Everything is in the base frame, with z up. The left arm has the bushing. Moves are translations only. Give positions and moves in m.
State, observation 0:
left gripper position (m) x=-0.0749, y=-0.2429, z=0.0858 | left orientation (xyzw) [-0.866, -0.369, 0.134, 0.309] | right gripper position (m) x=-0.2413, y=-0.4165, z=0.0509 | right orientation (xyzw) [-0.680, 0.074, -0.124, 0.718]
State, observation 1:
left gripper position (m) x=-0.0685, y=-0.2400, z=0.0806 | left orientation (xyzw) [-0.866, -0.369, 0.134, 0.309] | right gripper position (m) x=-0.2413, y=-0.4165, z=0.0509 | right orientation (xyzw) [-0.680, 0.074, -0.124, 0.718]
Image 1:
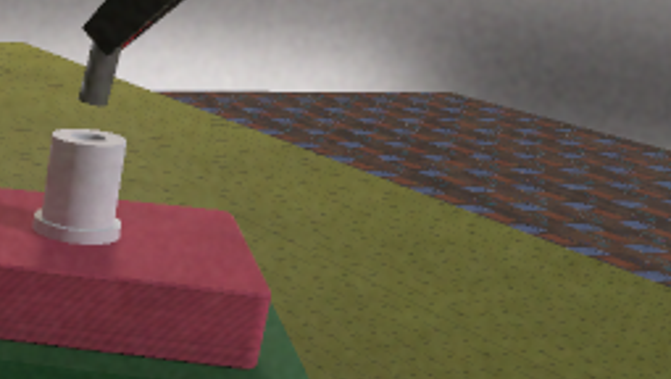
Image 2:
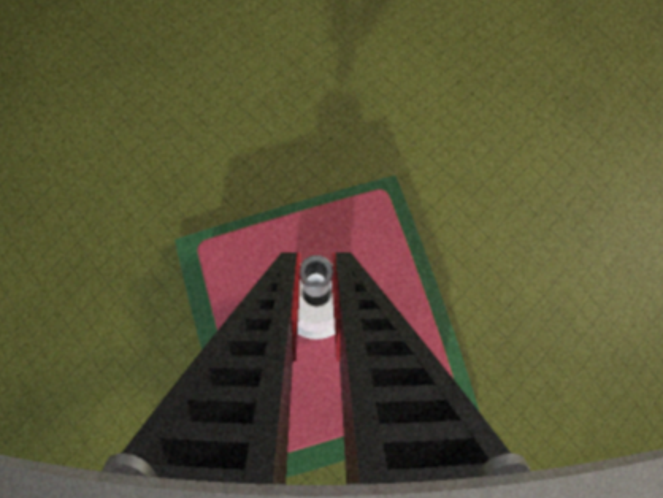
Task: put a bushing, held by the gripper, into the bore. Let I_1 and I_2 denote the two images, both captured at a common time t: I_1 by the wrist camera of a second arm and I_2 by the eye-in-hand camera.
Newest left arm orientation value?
[-0.866, -0.369, 0.134, 0.309]
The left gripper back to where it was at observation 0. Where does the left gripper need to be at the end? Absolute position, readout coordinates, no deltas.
x=-0.0749, y=-0.2429, z=0.0858
